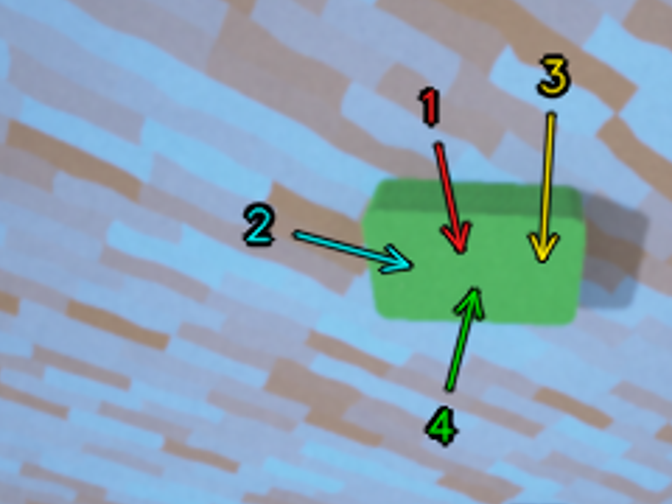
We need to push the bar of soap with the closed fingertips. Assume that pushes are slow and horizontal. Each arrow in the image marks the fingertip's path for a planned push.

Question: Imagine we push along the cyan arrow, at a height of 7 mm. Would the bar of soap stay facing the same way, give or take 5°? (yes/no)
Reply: no
